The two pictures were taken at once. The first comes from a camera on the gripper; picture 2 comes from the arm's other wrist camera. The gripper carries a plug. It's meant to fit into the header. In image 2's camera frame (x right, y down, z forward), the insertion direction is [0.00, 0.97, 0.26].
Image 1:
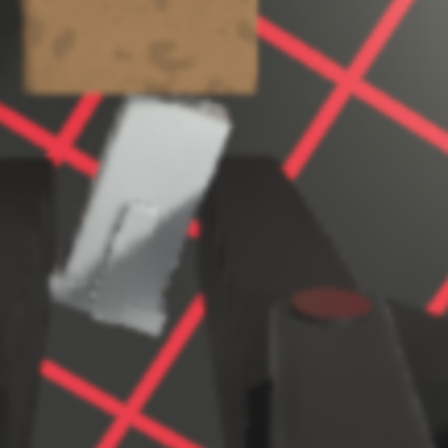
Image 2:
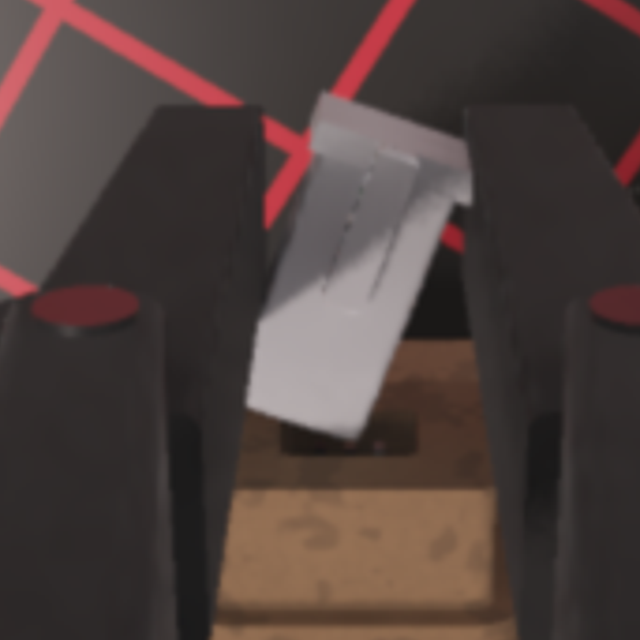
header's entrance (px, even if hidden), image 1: (138, 76)
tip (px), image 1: (180, 98)
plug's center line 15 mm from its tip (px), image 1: (121, 252)
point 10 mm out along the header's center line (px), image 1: (138, 188)
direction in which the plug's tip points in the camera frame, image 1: [0.35, -0.91, -0.22]
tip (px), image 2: (294, 402)
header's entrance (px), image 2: (349, 432)
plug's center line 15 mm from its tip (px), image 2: (372, 202)
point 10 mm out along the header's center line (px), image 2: (348, 295)
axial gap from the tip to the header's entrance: 2 mm
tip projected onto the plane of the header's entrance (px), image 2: (294, 429)
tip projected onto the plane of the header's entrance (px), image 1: (181, 75)
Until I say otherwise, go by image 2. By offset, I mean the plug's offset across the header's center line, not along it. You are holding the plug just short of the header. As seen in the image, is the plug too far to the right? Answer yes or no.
No
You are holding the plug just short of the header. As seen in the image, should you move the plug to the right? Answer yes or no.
Yes
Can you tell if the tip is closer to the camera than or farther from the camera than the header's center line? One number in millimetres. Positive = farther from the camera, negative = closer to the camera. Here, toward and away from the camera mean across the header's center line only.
+1
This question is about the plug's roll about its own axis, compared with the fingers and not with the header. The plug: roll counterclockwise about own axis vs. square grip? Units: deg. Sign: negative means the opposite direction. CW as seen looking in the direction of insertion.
0
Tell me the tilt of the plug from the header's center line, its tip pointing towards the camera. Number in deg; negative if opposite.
+1
